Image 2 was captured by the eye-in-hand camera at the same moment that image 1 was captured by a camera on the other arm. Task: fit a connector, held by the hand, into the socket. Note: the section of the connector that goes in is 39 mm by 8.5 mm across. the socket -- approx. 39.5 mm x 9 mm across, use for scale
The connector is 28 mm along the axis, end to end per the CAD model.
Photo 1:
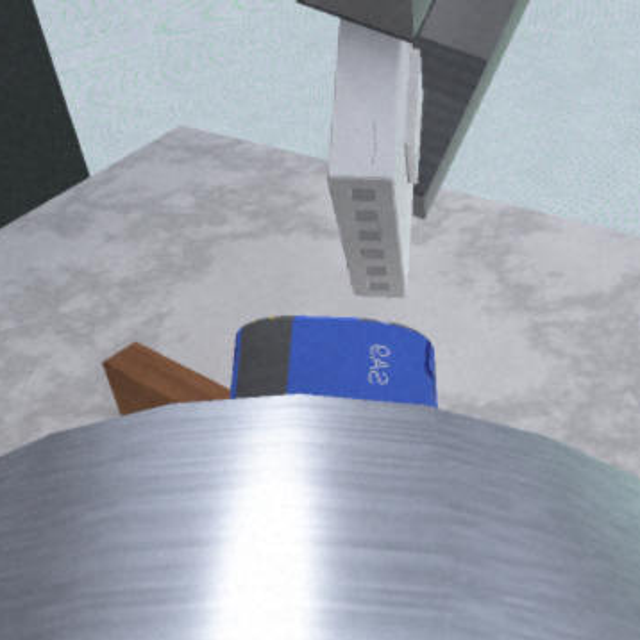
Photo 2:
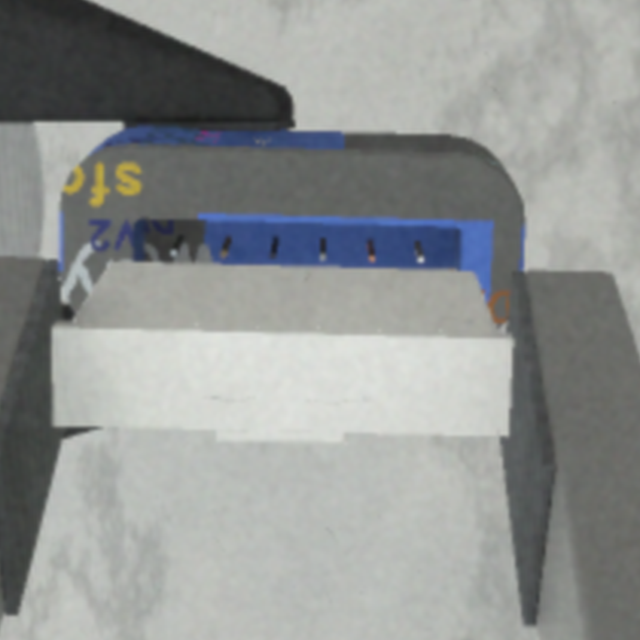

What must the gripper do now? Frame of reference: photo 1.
It's lined up and straight, so push it straight in.
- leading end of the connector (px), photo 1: [370, 244]
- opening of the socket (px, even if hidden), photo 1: [360, 392]
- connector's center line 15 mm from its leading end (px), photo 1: [377, 149]
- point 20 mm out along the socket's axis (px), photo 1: [370, 258]
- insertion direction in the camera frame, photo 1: [-0.06, 0.97, -0.23]
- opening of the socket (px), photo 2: [297, 259]
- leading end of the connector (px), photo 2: [291, 304]
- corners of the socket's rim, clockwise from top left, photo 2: [132, 218], [462, 226], [459, 299], [132, 291]
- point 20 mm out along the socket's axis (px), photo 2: [292, 299]
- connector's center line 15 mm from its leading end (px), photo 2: [287, 342]
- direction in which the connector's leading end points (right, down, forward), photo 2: [-0.02, -0.19, 0.98]
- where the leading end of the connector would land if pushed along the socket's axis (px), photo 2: [297, 259]
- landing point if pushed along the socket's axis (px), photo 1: [360, 392]
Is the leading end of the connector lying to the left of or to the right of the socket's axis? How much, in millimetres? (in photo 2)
0.0 mm
